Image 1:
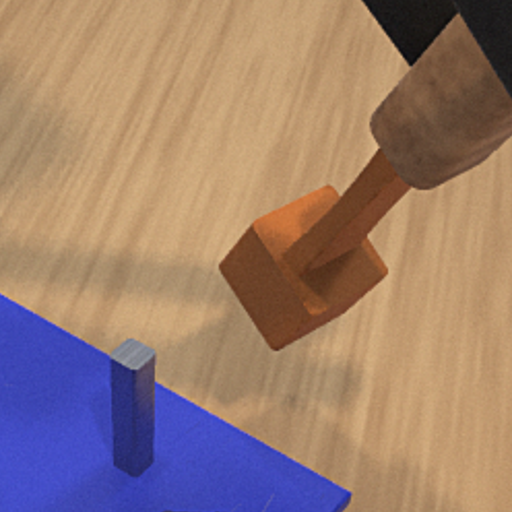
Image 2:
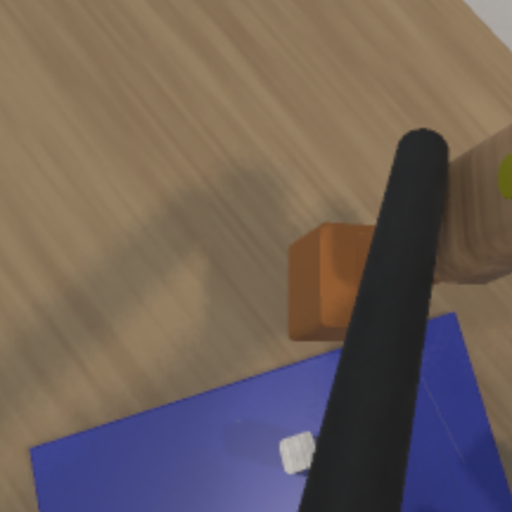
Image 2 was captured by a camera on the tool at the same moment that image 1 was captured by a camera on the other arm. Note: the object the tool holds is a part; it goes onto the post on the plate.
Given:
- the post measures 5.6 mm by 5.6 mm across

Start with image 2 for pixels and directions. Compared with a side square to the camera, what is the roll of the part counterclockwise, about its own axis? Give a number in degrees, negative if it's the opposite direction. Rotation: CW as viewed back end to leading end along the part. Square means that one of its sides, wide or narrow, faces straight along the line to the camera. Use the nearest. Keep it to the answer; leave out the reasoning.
-27.0
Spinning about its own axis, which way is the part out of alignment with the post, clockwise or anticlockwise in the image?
It's out clockwise.
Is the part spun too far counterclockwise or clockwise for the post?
Clockwise
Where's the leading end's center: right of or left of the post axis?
Right
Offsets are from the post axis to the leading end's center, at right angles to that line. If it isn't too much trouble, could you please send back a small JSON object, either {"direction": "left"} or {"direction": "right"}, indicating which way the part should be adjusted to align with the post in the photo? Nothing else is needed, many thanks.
{"direction": "left"}
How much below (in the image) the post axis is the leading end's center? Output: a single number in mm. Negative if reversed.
-25.4
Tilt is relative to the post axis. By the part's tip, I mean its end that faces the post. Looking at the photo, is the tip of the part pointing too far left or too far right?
It's pointing too far left.
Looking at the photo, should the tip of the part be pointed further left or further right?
It should be pointed further right.
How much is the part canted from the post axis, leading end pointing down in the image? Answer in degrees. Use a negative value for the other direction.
3.1
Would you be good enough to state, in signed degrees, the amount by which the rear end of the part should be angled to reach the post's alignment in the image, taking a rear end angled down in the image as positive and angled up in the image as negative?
+3.1°
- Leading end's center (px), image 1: [282, 289]
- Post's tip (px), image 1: [132, 353]
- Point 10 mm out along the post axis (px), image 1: [132, 304]
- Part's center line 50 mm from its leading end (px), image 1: [462, 102]
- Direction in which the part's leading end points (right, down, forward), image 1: [-0.34, 0.28, 0.90]
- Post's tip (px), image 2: [298, 452]
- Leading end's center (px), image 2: [333, 292]
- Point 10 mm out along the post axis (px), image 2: [291, 450]
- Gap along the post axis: 4.5 mm
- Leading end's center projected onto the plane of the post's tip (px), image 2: [336, 297]
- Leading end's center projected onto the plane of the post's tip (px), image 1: [279, 310]
